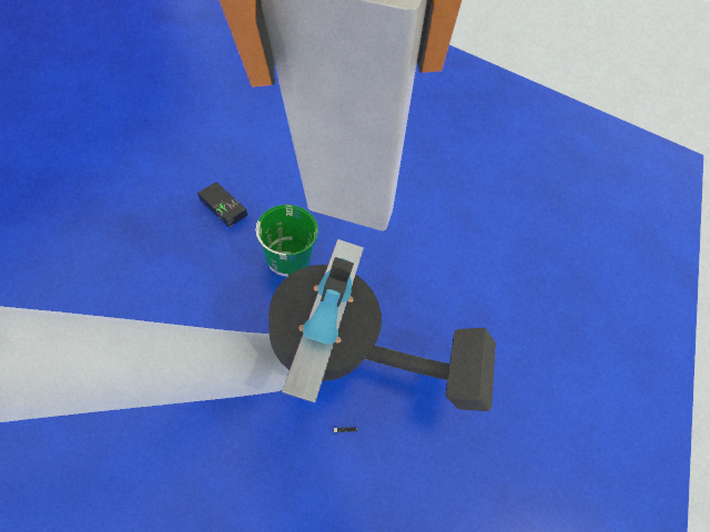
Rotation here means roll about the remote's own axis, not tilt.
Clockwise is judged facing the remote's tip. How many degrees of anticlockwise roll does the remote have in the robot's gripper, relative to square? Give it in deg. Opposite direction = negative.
24
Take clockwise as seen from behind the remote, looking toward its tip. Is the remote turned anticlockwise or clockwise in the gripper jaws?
clockwise
